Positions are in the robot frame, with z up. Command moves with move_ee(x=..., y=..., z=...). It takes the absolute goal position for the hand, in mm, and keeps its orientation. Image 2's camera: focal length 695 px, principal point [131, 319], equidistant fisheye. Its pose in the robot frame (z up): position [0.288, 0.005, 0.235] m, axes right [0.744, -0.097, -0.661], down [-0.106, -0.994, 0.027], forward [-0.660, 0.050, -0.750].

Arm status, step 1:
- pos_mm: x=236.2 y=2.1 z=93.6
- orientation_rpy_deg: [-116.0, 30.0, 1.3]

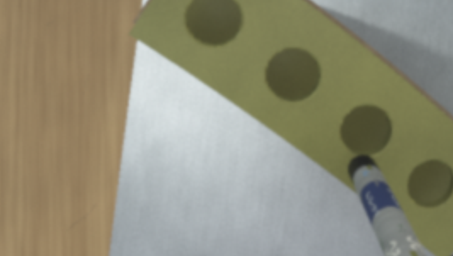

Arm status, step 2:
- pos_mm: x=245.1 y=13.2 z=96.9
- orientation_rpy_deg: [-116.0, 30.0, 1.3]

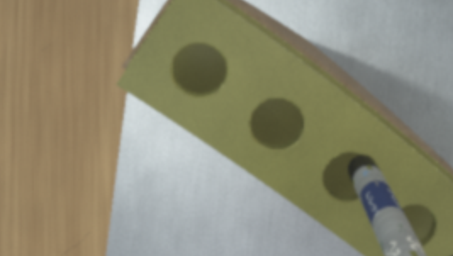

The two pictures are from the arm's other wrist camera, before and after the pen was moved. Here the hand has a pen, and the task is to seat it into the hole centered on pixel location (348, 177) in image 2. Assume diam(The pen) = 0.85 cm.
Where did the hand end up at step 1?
x=236.2 y=2.1 z=93.6

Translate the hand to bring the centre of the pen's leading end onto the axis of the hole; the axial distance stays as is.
move_ee(x=241.0, y=10.7, z=97.4)

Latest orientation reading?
[-116.0, 30.0, 1.3]

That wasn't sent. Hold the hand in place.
move_ee(x=245.1, y=13.2, z=96.9)
